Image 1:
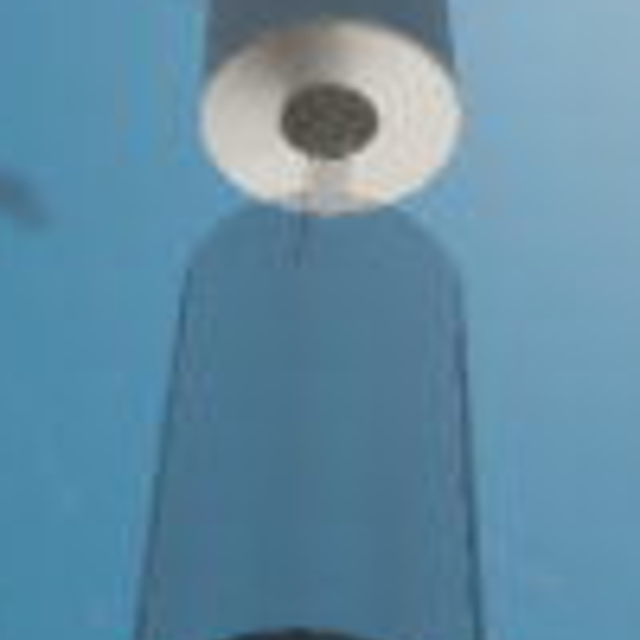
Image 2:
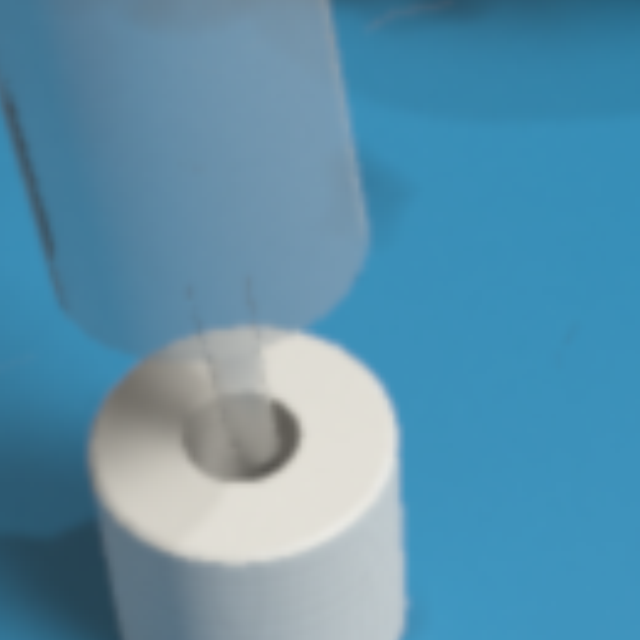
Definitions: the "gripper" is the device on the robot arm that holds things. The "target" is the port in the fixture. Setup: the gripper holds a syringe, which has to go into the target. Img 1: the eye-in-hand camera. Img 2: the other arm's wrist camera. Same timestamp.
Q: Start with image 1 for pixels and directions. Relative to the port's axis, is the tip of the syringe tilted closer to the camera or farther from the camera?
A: farther

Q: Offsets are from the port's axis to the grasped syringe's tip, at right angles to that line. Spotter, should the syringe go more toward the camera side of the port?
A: Yes

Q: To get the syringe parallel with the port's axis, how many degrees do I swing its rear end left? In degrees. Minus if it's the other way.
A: -1

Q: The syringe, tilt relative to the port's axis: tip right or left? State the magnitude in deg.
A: 1 deg right
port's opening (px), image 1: (328, 122)
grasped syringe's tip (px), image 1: (328, 139)
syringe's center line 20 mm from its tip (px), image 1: (320, 338)
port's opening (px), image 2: (242, 437)
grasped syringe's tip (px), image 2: (255, 447)
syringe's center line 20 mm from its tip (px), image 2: (200, 211)
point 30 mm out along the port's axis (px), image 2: (199, 87)
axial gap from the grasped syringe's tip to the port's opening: 0.3 mm
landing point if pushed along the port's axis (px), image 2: (255, 450)
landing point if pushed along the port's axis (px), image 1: (328, 136)
